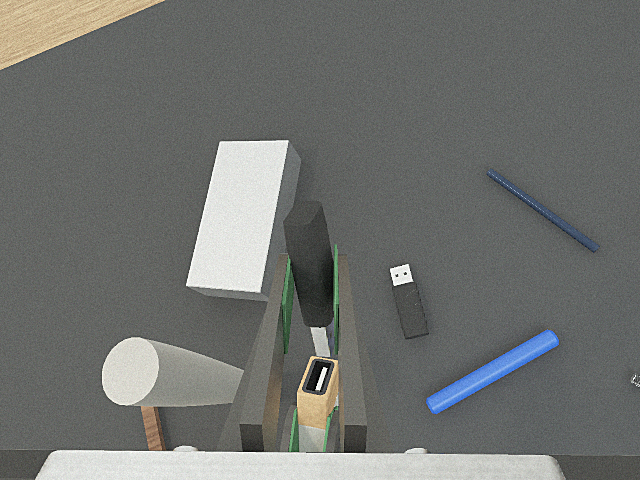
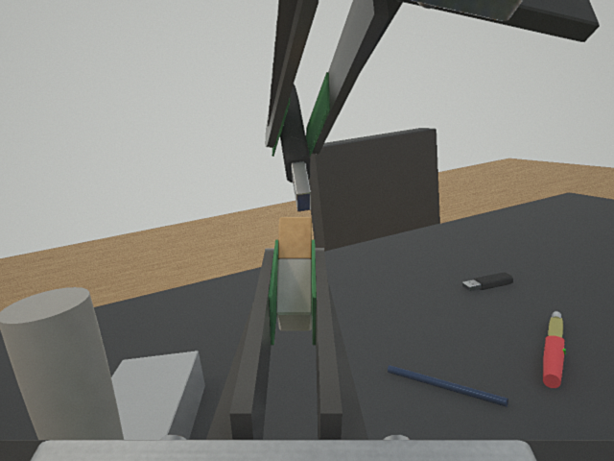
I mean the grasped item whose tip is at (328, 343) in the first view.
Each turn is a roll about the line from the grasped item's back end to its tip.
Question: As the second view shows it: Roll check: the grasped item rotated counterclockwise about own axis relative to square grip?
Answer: yes
